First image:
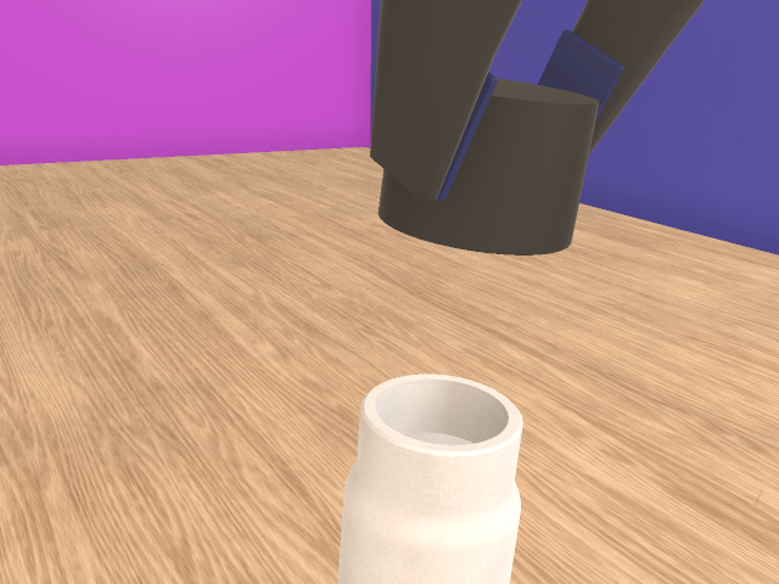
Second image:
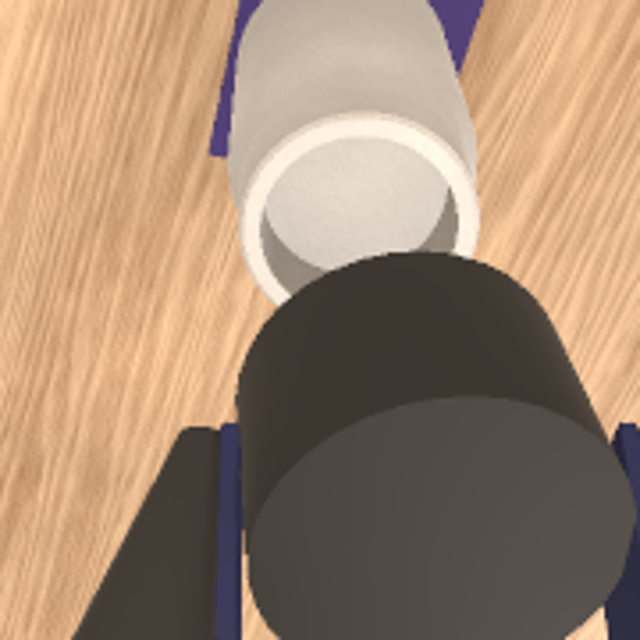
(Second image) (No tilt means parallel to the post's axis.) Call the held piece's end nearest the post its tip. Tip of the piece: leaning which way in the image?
Left

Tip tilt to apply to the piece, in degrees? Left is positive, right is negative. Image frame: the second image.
-4°

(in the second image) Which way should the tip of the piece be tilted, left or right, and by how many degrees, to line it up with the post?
Right, 4 degrees

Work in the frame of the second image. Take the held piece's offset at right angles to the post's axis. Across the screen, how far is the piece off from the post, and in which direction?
3.0 mm to the right

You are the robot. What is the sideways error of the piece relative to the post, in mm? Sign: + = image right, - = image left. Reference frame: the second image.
+3.0 mm

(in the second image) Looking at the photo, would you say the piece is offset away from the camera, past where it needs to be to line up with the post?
Yes
